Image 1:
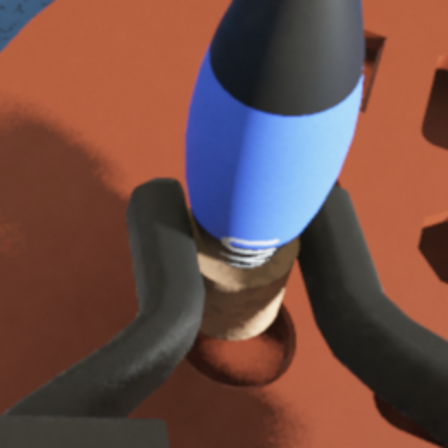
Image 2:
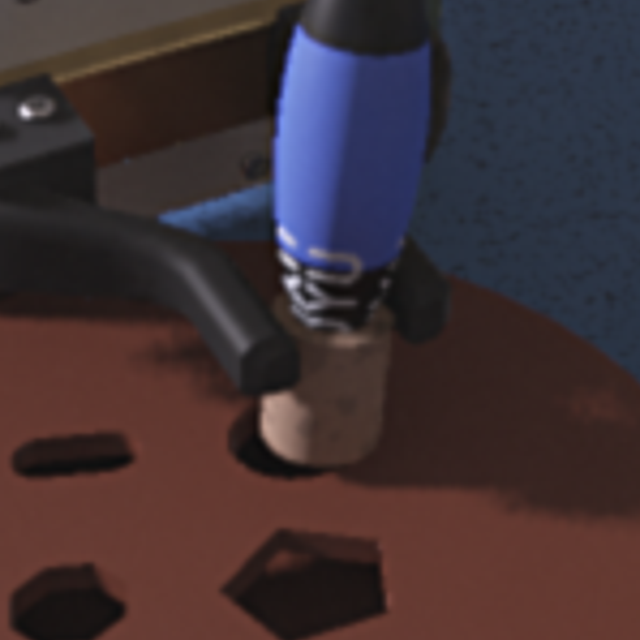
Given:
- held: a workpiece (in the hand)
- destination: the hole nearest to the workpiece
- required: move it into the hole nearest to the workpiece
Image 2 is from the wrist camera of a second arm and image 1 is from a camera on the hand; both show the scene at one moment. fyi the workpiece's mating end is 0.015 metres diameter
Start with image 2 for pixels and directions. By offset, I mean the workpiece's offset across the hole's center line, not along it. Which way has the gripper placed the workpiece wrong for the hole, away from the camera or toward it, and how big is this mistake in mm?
Toward the camera, 3.4 mm.
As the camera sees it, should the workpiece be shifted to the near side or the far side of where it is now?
the far side
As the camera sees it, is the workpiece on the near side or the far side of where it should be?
the near side
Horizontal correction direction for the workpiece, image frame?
left
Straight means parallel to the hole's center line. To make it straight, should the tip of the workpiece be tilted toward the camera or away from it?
The tip should be tilted 4° away from the camera.
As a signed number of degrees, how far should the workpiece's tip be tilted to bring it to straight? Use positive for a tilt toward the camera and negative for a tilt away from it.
-4°
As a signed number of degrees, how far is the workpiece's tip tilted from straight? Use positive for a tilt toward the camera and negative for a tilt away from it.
+4°
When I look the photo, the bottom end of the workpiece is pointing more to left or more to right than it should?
left
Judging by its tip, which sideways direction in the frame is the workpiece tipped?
Left
